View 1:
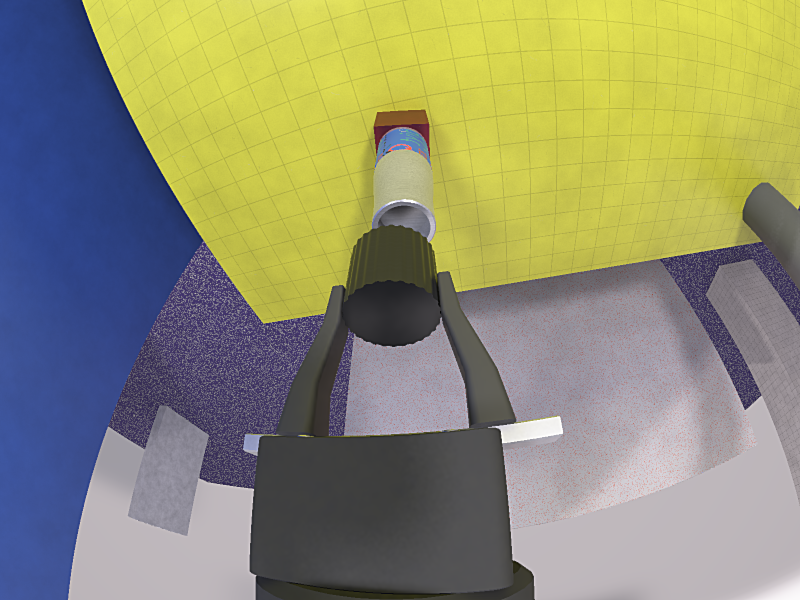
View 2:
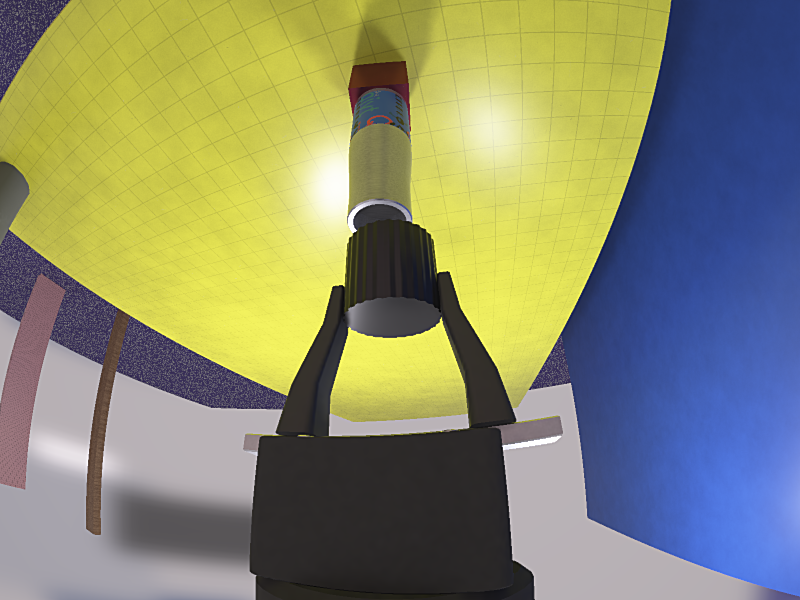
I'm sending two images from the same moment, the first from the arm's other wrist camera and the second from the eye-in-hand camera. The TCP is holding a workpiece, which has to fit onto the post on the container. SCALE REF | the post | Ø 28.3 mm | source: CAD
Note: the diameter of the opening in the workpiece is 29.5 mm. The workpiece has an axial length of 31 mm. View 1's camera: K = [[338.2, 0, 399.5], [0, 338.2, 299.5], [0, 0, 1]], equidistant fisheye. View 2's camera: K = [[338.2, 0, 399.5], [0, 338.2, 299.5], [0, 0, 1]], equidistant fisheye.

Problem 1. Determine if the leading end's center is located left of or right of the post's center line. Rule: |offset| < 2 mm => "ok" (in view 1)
Left

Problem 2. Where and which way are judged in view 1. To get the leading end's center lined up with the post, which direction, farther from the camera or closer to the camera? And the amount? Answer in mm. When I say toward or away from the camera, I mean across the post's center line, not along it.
Closer, 4.1 mm

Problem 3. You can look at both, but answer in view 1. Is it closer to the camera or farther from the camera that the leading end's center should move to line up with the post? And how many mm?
Closer, 4.1 mm

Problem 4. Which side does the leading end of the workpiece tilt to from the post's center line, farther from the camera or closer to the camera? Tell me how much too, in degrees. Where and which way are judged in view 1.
Farther, 1°
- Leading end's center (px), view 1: [393, 259]
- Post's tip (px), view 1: [403, 228]
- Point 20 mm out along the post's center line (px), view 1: [404, 256]
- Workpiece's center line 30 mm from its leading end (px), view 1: [391, 314]
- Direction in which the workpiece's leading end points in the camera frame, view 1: [0.00, -0.71, 0.70]
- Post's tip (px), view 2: [379, 222]
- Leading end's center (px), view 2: [390, 247]
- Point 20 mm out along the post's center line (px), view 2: [379, 260]
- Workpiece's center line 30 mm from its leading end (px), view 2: [392, 317]
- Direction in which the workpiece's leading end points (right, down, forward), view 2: [-0.03, -0.88, 0.47]
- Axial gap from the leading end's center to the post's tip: 16.8 mm
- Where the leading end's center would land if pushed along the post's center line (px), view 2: [389, 216]
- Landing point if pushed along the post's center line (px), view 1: [393, 235]
